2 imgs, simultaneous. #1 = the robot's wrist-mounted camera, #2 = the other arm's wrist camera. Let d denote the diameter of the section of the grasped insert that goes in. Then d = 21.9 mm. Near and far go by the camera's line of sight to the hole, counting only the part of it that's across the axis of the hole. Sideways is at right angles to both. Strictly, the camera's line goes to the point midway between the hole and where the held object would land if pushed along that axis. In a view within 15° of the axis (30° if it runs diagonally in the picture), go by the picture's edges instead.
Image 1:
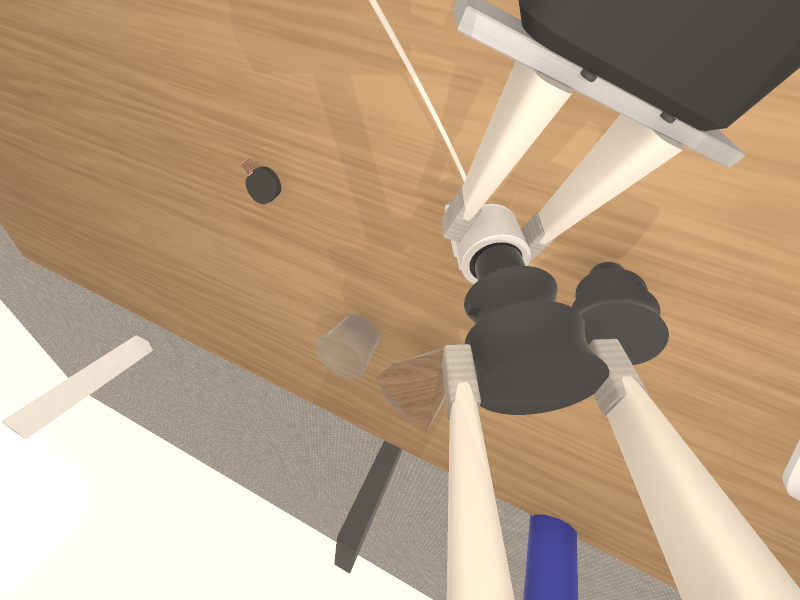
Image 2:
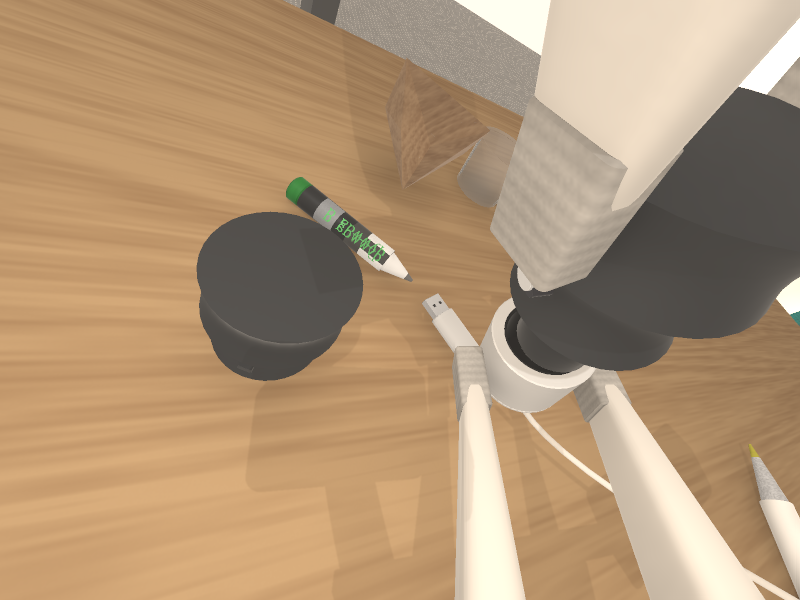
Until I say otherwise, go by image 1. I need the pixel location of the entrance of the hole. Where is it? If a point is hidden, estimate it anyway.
(495, 263)
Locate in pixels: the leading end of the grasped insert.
(497, 262)
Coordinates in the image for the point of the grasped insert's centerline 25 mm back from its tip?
(510, 302)
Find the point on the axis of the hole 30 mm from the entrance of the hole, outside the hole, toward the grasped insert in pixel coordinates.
(510, 310)
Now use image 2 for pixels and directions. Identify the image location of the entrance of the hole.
(544, 336)
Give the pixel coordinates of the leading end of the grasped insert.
(551, 339)
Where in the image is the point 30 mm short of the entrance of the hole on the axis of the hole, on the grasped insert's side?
(590, 278)
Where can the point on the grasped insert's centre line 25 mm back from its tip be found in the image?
(591, 292)
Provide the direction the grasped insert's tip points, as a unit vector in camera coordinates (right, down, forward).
[-0.02, 0.58, 0.82]
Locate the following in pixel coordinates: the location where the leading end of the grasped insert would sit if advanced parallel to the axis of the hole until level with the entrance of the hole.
(549, 342)
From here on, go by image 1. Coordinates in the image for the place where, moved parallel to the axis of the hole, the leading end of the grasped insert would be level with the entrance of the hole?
(496, 259)
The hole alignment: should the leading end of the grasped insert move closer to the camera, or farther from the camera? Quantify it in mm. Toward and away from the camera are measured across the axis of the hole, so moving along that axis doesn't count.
2 mm farther
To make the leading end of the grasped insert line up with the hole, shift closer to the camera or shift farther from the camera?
farther
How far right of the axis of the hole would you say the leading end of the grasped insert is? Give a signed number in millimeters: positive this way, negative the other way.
+1
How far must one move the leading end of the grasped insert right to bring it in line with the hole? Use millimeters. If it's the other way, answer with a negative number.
-1
